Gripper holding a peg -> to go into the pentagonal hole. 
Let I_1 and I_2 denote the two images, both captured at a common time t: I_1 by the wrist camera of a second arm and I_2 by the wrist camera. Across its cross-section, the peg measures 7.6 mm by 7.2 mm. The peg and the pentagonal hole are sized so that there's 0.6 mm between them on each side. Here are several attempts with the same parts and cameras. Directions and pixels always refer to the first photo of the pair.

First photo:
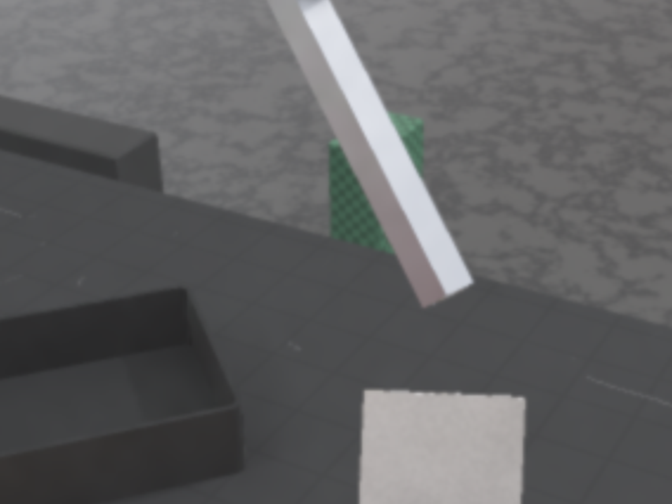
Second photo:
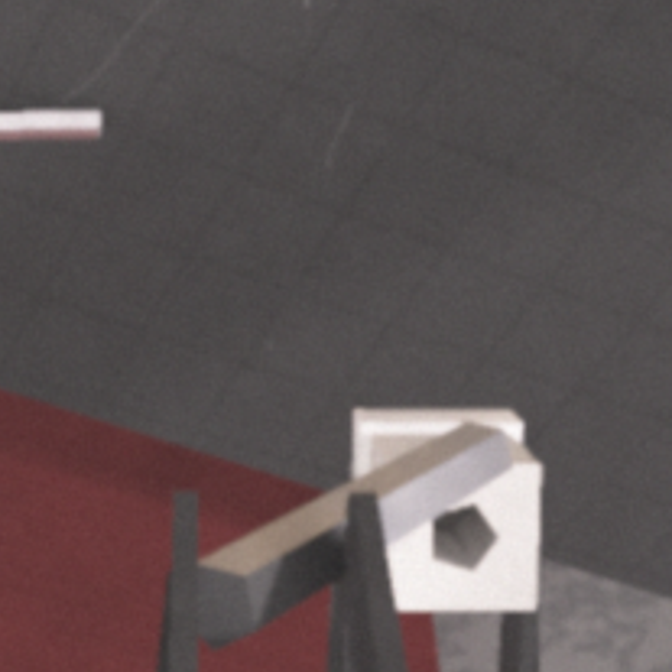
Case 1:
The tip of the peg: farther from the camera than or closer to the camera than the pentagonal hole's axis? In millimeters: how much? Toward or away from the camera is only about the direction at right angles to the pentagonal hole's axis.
farther, 13.7 mm
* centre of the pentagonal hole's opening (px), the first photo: (444, 394)
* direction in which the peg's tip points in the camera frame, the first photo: [0.45, 0.89, -0.04]

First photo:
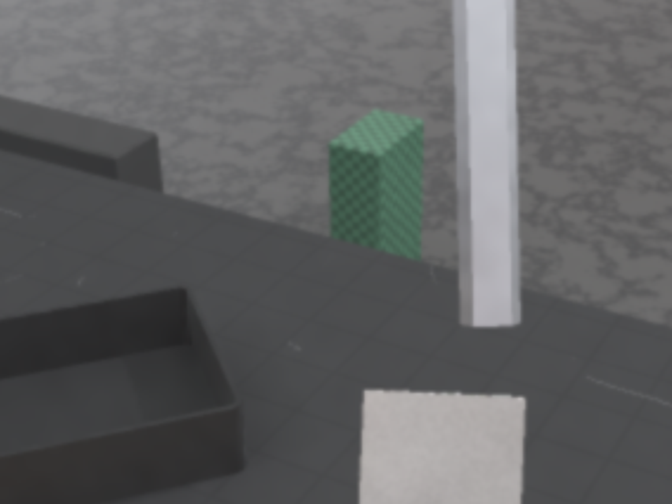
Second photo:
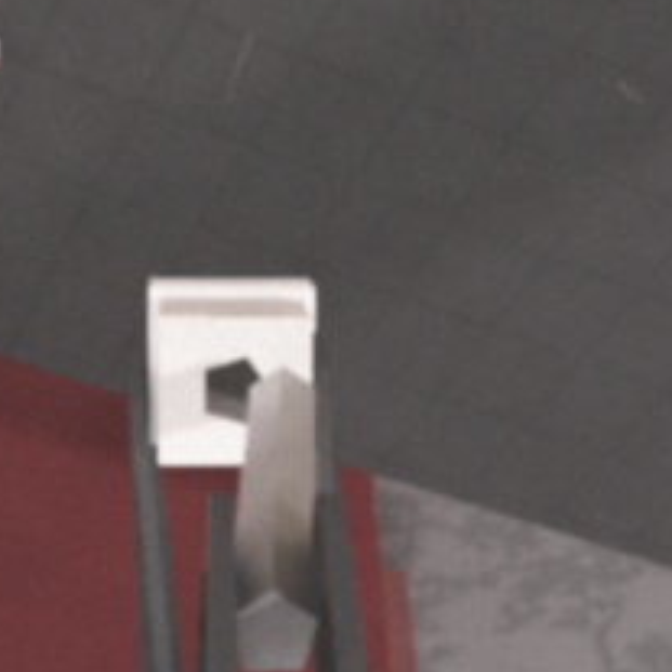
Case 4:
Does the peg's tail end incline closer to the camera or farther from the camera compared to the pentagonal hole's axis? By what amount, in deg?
closer, 7°
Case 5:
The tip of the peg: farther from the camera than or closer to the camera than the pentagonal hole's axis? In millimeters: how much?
farther, 1.1 mm
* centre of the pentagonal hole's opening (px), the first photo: (444, 394)
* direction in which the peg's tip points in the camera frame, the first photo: [0.03, 1.00, 0.09]
